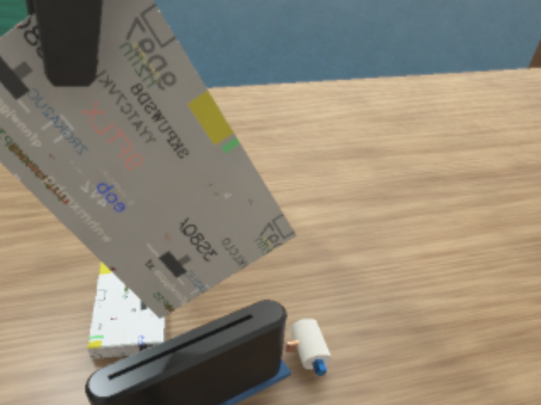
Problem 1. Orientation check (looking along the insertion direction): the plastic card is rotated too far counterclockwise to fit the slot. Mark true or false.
False
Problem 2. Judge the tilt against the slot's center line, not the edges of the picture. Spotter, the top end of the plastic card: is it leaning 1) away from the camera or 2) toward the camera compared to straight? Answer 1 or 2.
1
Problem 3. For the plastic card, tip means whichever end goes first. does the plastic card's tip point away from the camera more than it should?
no
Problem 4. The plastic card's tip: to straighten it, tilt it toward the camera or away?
Away, by 8°.
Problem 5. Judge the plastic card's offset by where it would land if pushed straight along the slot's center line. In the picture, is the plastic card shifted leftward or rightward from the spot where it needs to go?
It's shifted rightward.
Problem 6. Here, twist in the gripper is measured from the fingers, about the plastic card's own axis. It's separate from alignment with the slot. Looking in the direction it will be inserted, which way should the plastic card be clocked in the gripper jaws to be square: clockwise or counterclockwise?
Counterclockwise
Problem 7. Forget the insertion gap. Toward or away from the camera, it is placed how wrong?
Too far away from the camera
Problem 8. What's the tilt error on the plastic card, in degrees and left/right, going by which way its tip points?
30° right
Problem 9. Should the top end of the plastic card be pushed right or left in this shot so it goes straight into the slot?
Right.
